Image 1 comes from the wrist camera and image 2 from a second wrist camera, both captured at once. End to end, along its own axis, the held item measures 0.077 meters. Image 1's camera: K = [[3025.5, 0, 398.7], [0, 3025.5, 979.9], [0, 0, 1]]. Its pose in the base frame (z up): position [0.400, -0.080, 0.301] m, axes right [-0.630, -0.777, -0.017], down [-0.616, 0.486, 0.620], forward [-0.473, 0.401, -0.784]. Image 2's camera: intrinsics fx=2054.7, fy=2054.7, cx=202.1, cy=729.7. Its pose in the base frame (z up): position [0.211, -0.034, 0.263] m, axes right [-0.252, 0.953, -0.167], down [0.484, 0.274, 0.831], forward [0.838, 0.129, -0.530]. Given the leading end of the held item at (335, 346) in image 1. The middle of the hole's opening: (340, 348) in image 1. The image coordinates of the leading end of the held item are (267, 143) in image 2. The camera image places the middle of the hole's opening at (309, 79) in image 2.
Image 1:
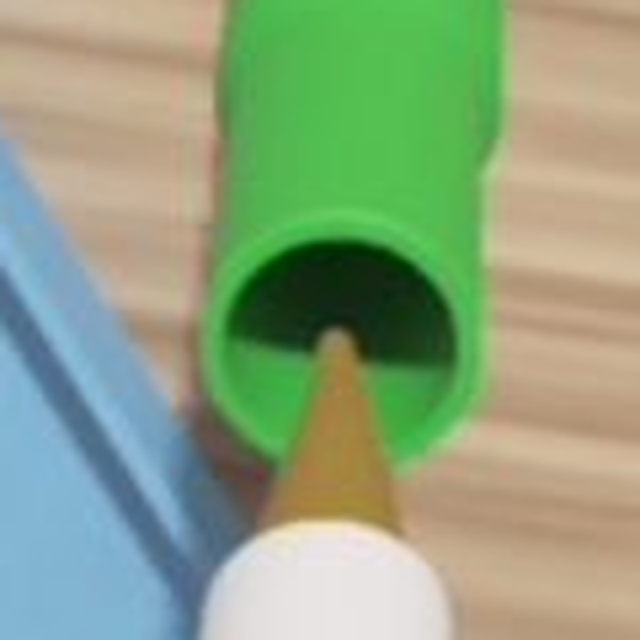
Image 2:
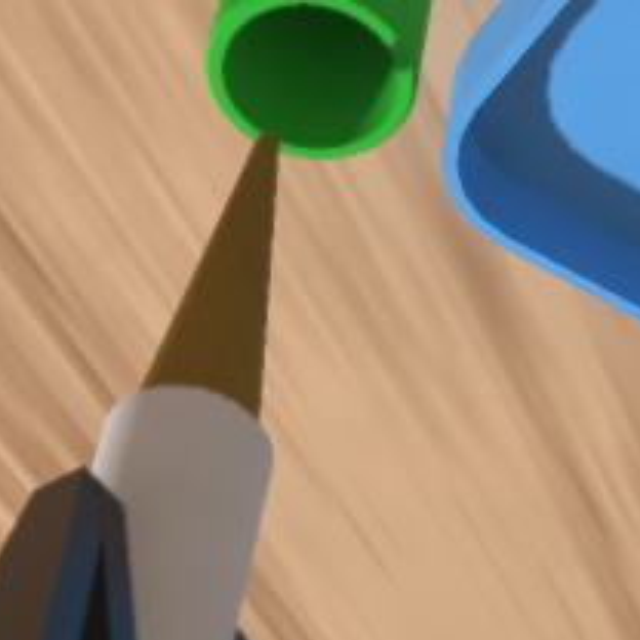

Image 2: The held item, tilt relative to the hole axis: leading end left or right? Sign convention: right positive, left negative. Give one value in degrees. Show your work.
Leading end at (267, 143)
50 mm back along its center line: (151, 592)
If it were straight, that would be at (167, 597)
The difference has a component of 16.8 px left
At about 13.38 px/mm, that's 16.8 / 13.38 = 1.3 mm
Its back end leans asin(1.3 / 50) = 1° that way, so its leading end points right
Answer: 1

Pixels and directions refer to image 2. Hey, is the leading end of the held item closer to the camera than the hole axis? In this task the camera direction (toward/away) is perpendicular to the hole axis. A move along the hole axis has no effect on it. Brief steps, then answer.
Image 2: leading end at (267, 143), hole at (309, 79)
Image 1: leading end at (335, 346), hole at (340, 348)
Let g be the gap along the axis, d the offset away from image 2's camera, and s the offset to the right in image 2
s ≈ -2.4 mm
In image 2 it looks 6.0 mm out along the axis: 0.65 g + 0.76 d + 0.01 s = 6.0
In image 1 it looks -0.1 mm out along the axis: 0.45 g - 0.57 d + 0.69 s = -0.1
Solving: g = 6.5 mm, d = 2.4 mm
Answer: No

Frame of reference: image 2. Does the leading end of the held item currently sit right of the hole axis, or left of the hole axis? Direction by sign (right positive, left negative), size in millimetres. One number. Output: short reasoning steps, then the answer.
Leading end at (267, 143), hole at (309, 79)
Gap along the axis ≈ 6.5 mm
Pushed straight in, it lands at (278, 94)
Its miss has a component of 27.4 px left
Scale that way ≈ 11.25 px/mm
Offset = 27.4 / 11.25 = 2.4 mm
Answer: -2.4
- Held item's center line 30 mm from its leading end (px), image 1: (328, 582)
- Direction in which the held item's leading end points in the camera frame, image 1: [0.00, -0.61, 0.79]
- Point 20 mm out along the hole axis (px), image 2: (276, 238)
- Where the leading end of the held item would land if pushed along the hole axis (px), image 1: (339, 301)
